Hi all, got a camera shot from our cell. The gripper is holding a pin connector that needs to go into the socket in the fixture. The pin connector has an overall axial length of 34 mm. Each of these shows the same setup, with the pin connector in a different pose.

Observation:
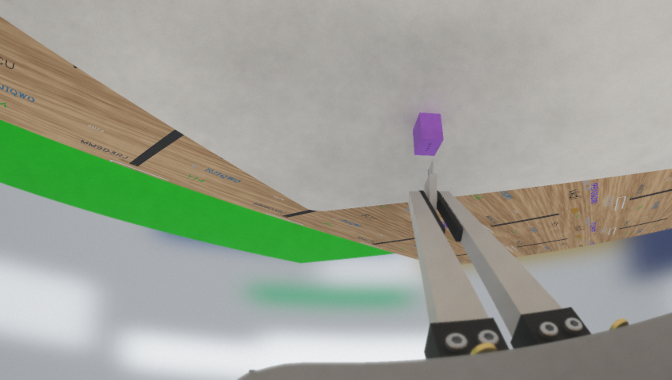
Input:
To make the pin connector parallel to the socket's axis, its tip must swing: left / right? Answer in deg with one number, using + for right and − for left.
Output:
-4
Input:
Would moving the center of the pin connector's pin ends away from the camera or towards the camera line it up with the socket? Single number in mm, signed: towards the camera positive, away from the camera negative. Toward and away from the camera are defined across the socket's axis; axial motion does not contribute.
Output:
-2.1
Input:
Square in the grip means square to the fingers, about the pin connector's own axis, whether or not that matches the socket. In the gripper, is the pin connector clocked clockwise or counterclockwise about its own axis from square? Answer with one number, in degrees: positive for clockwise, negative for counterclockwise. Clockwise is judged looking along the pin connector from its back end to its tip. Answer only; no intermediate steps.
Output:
1
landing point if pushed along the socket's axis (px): [428, 145]

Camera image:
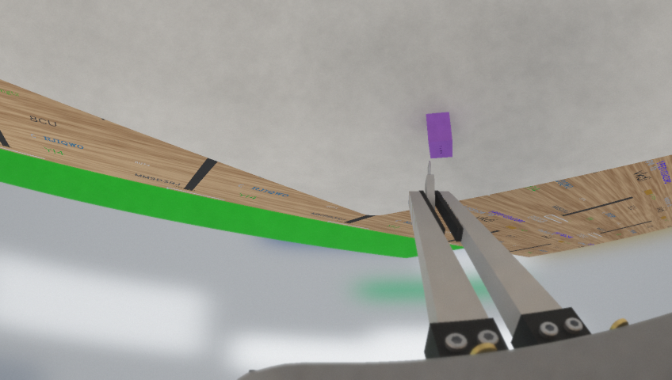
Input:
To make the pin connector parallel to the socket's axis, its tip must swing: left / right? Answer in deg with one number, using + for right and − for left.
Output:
-2
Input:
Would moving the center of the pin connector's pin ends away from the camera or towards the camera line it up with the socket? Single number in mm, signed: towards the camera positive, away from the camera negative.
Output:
6.0
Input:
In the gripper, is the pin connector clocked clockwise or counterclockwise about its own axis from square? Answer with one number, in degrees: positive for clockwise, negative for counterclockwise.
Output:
-8
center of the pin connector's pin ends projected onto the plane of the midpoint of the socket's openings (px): [428, 155]

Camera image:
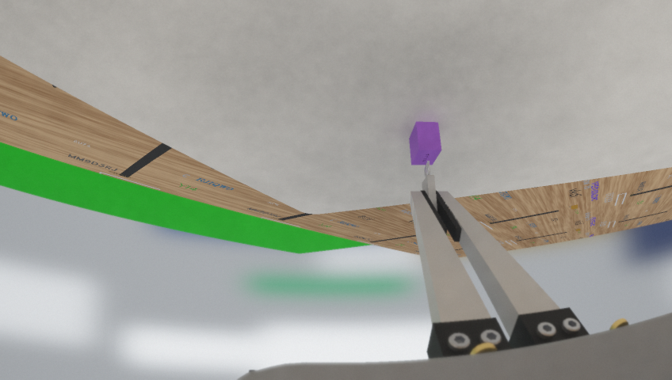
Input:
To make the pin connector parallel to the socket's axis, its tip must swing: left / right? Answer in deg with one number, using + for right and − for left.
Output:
0
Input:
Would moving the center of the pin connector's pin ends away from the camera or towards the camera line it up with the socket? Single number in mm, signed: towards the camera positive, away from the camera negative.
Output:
0.0
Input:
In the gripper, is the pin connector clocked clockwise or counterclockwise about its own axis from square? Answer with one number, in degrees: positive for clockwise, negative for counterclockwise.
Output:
0
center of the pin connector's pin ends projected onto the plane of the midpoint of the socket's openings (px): [425, 157]

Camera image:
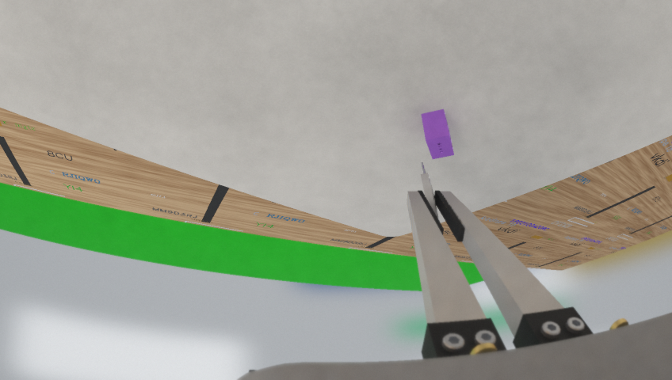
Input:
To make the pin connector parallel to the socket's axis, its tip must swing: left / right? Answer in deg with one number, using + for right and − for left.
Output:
4
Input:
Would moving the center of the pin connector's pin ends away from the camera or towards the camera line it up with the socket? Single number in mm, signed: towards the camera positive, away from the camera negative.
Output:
11.5
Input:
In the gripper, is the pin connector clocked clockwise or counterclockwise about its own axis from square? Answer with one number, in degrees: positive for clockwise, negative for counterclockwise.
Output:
-22
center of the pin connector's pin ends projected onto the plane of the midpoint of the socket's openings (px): [422, 162]

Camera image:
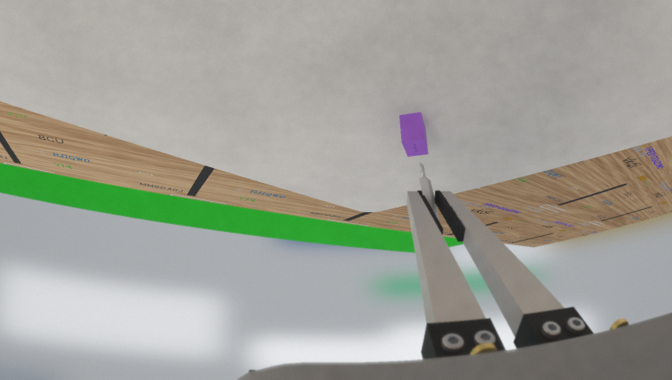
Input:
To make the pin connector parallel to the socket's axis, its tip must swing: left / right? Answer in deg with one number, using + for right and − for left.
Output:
9
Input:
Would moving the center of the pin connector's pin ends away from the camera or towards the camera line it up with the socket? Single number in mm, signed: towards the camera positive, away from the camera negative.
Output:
-4.4
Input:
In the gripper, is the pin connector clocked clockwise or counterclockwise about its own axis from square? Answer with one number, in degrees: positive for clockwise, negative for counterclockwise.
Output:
-25
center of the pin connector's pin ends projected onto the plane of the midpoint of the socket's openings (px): [419, 144]

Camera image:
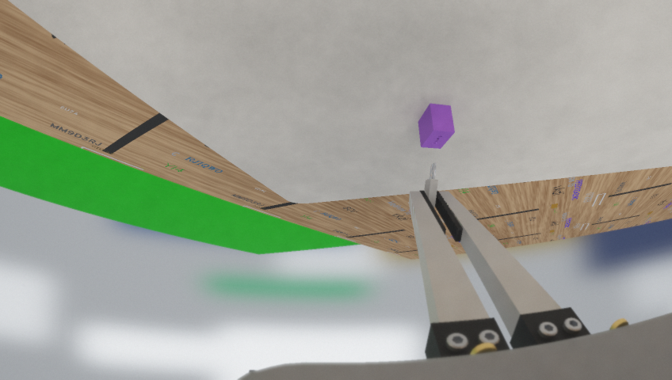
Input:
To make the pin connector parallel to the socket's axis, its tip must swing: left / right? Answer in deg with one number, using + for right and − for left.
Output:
-13
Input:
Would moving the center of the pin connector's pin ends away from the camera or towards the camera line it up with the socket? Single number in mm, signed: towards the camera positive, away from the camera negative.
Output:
-2.2
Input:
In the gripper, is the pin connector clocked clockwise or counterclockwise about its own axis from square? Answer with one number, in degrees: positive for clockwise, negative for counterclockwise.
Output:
-1
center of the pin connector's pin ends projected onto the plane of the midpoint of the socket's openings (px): [430, 138]

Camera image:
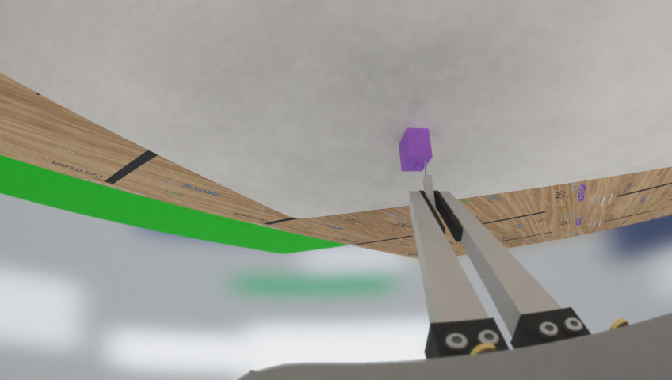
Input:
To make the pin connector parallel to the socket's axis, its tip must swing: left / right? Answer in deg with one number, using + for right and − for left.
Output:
1
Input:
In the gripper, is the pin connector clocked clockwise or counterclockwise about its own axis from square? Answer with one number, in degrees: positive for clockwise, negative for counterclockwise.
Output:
-11
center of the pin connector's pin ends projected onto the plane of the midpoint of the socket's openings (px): [424, 163]

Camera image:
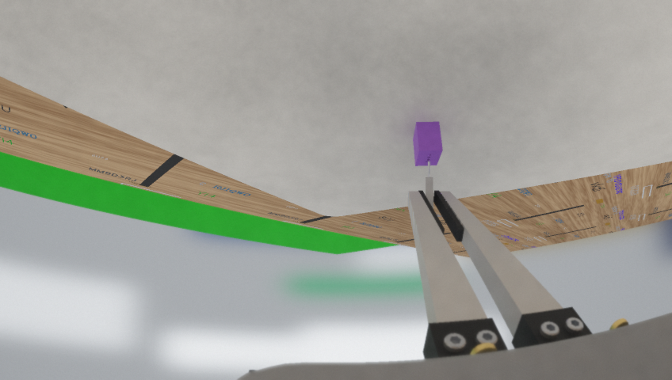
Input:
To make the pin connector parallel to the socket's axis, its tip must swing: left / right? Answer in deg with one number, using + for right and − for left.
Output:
-4
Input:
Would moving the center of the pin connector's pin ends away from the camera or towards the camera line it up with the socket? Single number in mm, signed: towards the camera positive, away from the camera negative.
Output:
0.0
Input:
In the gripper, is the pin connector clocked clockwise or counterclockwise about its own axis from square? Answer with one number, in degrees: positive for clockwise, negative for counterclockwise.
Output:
-15
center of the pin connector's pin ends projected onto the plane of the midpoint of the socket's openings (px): [428, 158]
